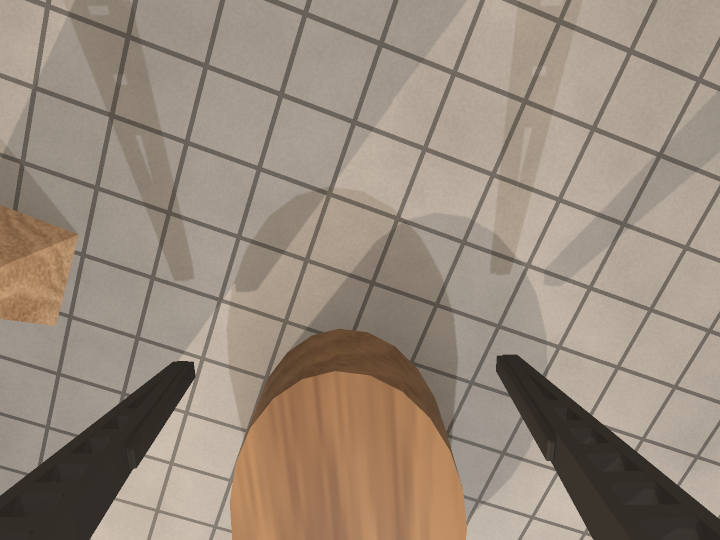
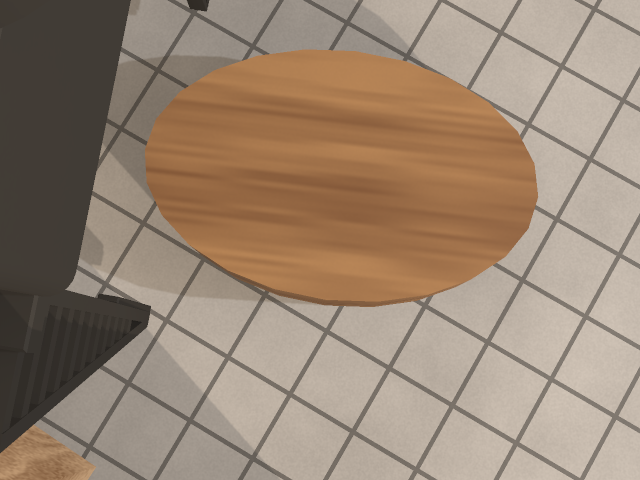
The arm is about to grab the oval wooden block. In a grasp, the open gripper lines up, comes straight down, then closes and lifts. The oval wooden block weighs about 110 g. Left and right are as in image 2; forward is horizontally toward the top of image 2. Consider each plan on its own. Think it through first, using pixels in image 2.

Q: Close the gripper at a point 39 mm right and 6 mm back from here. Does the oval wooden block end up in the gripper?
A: Open fingertips: [277, 325] and [328, 30]
Their height above the table: 16 mm
Way in: clear.
The fingers overlap it by 13 mm from their tips.
Width at the pads: 69 mm
Once gripped, the pads press on it about 5° from head-on.
Weight: about 110 g
Center of mass: [339, 182], 11 mm horizontally from the middle of where it's gripped
The pads can hold that.
Answer: Yes

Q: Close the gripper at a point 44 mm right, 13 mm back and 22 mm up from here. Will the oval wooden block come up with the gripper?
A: Open fingertips: [291, 347] and [345, 24]
Their height above the table: 38 mm
Way in: clear.
Between the pads: nothing. They close 9 mm short of it.
Answer: No.

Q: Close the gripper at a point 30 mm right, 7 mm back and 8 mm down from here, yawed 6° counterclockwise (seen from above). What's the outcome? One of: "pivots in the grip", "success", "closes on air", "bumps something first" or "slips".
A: Open fingertips: [261, 331] and [282, 40]
Their height above the table: 8 mm
Way in: clear.
The fingers overlap it by 20 mm from their tips.
Width at the pads: 66 mm
Once gripped, the pads press on it about 15° from head-on.
Weight: about 110 g
Center of mass: [339, 182], 21 mm horizontally from the middle of where it's gripped
The pads can hold that.
Answer: success
